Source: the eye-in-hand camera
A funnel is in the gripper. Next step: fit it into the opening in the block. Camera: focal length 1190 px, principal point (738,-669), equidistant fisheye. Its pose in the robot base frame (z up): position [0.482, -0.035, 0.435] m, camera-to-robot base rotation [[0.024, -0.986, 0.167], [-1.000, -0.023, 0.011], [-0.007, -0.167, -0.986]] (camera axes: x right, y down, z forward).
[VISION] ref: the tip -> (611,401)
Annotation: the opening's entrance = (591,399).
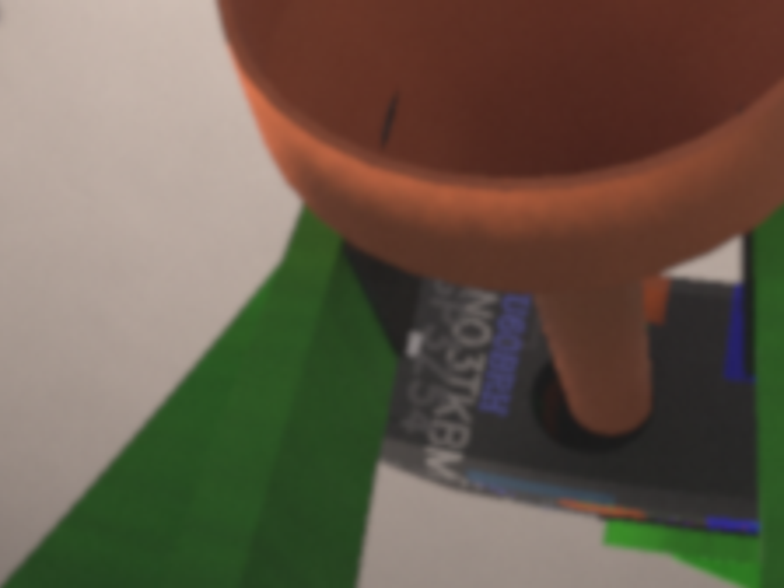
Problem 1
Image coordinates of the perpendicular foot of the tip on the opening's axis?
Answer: (590,397)
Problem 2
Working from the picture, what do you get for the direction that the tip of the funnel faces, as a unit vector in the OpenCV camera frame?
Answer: [0.01, 0.98, 0.22]
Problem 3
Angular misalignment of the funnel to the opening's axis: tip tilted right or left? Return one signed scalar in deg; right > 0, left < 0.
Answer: 1.4
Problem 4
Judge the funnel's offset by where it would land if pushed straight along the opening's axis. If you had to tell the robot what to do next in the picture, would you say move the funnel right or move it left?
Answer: I'd say move it left.
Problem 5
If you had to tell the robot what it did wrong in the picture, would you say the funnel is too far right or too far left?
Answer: I'd say it's too far right.
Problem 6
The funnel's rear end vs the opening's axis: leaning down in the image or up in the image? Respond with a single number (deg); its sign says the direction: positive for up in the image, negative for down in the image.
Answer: 17.9
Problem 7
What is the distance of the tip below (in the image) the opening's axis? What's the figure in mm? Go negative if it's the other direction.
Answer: 0.2
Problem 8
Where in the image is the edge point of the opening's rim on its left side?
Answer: (530,394)
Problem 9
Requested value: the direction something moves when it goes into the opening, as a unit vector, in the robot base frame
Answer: [-0.76, 0.00, -0.64]
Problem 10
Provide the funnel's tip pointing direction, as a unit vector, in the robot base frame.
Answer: [-0.92, -0.03, -0.38]
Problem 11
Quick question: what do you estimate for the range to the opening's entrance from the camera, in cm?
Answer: 12.7 cm
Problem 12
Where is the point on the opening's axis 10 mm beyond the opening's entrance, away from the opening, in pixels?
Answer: (581,385)
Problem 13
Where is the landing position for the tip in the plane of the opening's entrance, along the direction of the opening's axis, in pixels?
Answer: (612,403)
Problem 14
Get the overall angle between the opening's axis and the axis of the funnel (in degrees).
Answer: 17.9°
